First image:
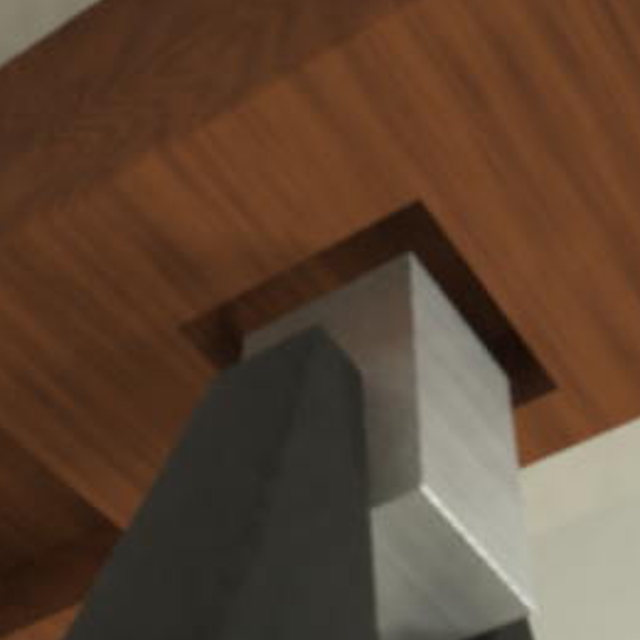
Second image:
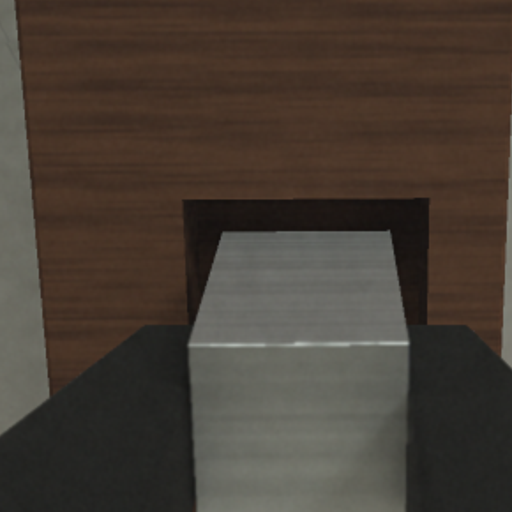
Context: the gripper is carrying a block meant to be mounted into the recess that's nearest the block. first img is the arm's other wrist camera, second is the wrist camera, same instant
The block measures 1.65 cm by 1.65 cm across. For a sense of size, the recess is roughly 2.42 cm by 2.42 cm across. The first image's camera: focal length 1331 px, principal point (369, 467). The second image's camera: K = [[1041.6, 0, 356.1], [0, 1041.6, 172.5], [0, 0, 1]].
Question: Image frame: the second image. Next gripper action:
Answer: It's lined up and straight, so push it straight in.
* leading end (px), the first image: (377, 357)
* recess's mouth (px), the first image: (372, 359)
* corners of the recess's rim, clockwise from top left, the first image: (175, 328), (420, 197), (560, 388), (333, 490)
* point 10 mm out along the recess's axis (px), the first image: (374, 440)
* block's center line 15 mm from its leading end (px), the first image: (381, 484)
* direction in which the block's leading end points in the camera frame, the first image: [-0.01, -0.72, 0.69]
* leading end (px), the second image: (307, 308)
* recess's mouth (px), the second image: (307, 313)
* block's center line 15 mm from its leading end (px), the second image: (303, 377)
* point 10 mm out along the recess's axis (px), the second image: (305, 357)
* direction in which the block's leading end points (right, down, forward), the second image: [-0.02, -0.27, 0.96]
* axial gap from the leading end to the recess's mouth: 0.2 mm
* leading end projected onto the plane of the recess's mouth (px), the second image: (307, 308)
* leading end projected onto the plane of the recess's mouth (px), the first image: (377, 356)
